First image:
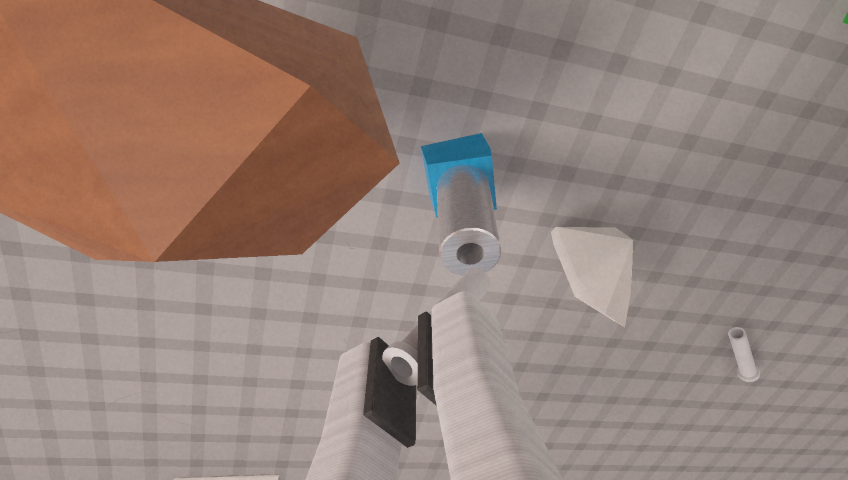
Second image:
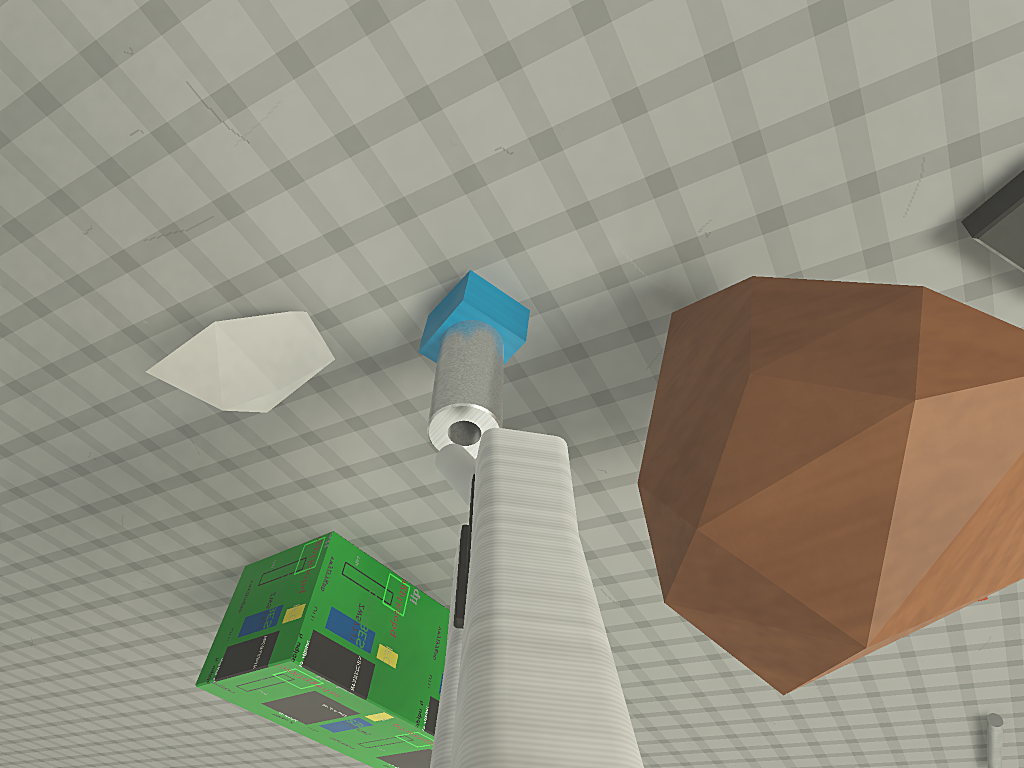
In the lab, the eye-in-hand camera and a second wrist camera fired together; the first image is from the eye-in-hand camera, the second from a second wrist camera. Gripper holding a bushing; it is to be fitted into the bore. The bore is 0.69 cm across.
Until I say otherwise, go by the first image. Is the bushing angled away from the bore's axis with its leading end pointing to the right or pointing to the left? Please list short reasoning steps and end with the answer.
Leading end at (477, 280)
30 mm back along its center line: (409, 357)
If it were straight, that would be at (490, 383)
The difference has a component of 77.7 px to the left
At about 5.15 px/mm, that's 77.7 / 5.15 = 15.1 mm
Its tail end leans asin(15.1 / 30) = 30° that way, so its leading end points to the right
Final answer: right
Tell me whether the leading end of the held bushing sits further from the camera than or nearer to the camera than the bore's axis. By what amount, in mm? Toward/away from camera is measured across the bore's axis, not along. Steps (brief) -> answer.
The first image: leading end at (477, 280), bore at (470, 253)
The second image: leading end at (451, 459), bore at (464, 433)
Let g be the gap along the axis, d the offset away from the first image's camera, and s the offset to the right in the first image
s ≈ 1.1 mm
In the first image it looks 6.3 mm out along the axis: 0.63 g + 0.78 d - 0.01 s = 6.3
In the second image it looks 5.2 mm out along the axis: 0.67 g - 0.4 d + 0.62 s = 5.2
Solving: g = 7.8 mm, d = 1.8 mm
Final answer: 1.8 mm further
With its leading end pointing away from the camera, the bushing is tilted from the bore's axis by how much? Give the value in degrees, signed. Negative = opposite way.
10
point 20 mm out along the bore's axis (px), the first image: (476, 311)
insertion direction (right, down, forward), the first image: [0.00, -0.61, 0.79]
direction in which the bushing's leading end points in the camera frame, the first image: [0.52, -0.46, 0.72]
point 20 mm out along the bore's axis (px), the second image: (458, 508)
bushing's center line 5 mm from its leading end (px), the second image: (460, 469)
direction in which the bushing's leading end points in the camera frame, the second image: [-0.43, -0.28, 0.86]
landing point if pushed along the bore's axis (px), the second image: (454, 432)
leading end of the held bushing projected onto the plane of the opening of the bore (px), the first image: (475, 259)
